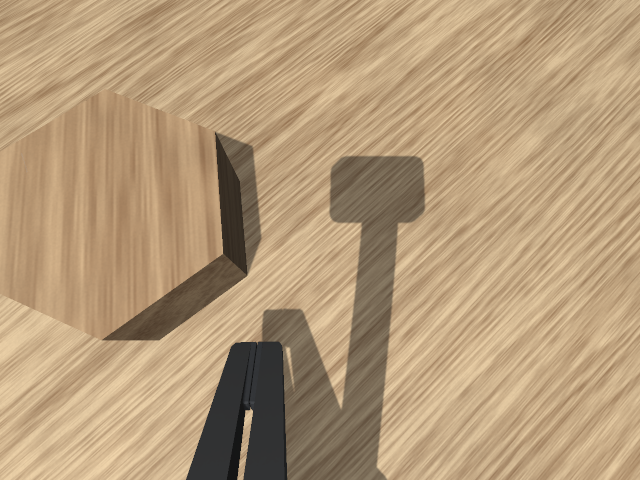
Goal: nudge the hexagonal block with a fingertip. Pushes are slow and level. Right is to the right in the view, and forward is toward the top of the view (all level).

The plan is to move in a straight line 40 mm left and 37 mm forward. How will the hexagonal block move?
It slides along with almost no turn.

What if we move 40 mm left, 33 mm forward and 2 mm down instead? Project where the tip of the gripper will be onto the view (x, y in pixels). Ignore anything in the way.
(142, 243)

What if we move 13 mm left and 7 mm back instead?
(213, 368)
